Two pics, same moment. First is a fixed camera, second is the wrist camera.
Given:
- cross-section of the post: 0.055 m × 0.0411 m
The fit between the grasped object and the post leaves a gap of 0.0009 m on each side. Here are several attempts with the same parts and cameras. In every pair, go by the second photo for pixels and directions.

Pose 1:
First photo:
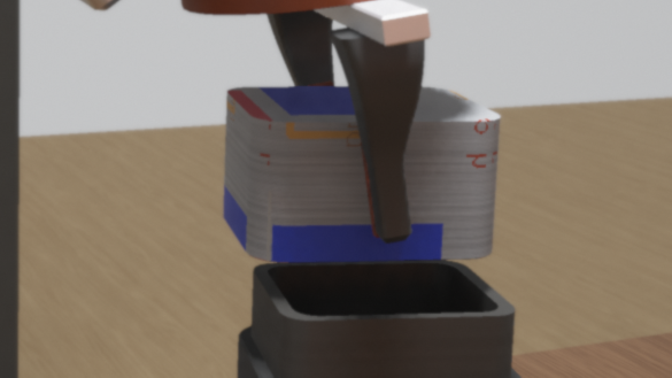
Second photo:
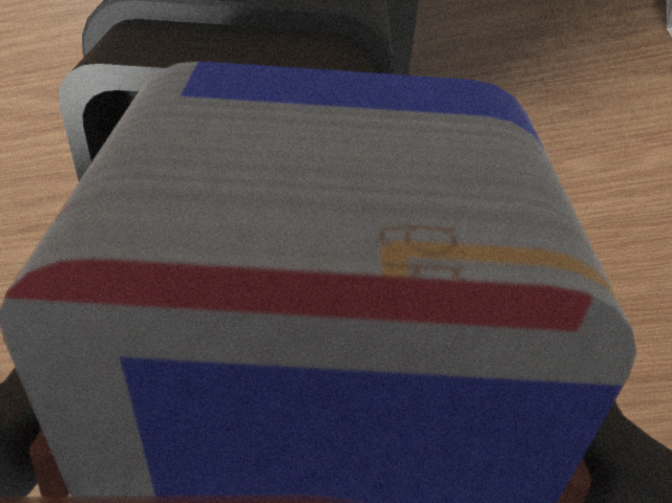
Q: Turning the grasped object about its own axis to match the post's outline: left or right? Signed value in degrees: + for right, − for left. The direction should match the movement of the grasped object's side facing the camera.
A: 0
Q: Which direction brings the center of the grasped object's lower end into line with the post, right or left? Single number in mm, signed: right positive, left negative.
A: -14.5
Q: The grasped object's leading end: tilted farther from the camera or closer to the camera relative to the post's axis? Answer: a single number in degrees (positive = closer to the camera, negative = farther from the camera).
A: 0
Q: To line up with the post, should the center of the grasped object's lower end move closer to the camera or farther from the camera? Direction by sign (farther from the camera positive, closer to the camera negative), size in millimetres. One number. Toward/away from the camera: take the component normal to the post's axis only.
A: +4.6
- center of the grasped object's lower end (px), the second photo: [324, 277]
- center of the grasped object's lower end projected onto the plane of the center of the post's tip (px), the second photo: [327, 237]

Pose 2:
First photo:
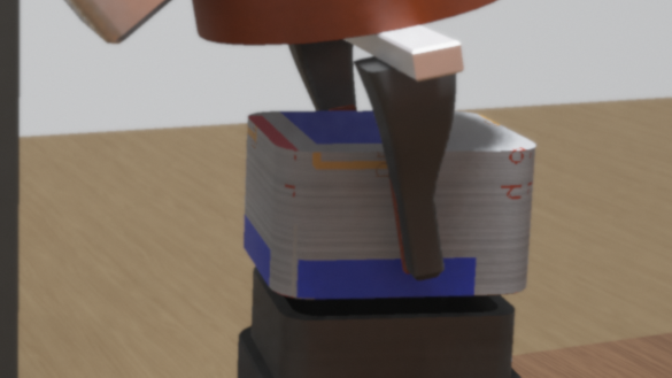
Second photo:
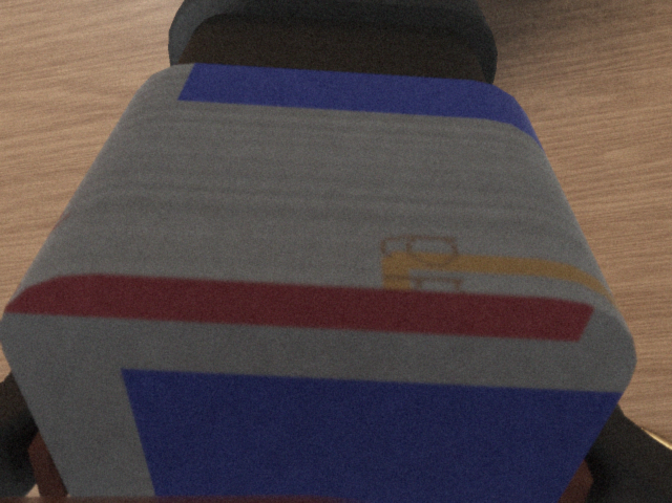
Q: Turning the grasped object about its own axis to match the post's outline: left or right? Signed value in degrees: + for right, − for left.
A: 0
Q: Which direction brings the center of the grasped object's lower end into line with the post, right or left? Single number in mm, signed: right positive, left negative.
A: -0.2
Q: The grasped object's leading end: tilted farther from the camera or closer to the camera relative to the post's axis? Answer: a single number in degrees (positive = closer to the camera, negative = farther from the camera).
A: 0
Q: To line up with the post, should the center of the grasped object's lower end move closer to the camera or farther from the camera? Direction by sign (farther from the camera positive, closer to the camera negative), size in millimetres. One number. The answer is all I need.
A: +0.1
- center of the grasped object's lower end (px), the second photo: [323, 276]
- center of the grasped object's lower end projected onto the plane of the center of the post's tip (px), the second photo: [324, 250]

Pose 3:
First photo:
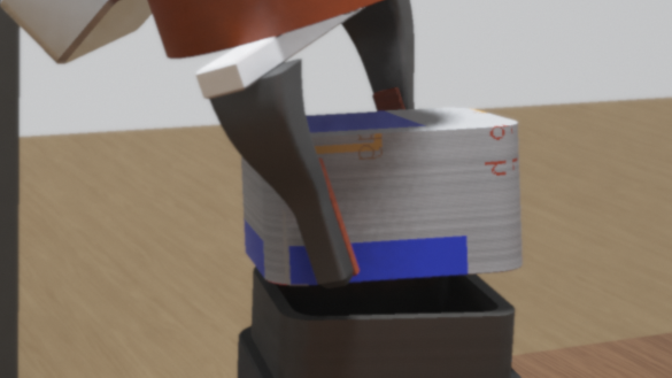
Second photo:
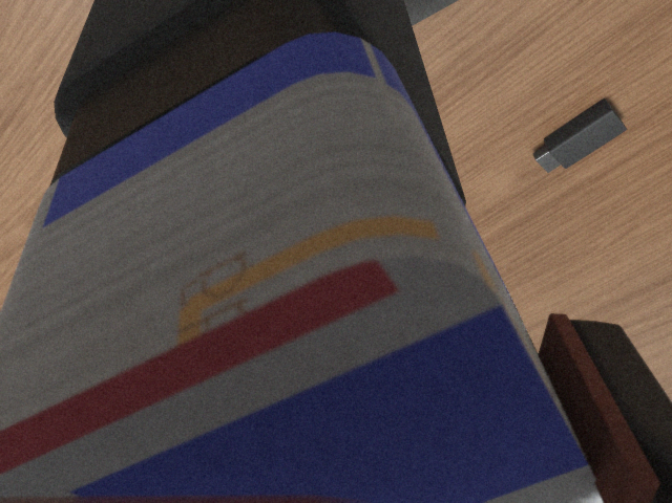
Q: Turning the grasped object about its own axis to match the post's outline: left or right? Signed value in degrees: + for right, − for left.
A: -2
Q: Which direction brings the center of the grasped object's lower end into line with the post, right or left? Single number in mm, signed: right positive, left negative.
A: -3.4
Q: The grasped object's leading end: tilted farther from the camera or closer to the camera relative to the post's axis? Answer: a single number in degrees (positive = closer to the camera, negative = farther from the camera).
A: -6
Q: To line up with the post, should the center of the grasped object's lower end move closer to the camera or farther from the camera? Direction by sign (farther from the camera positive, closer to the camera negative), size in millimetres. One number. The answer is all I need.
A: +1.5
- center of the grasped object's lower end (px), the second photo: [308, 275]
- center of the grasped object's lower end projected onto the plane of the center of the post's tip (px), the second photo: [306, 241]
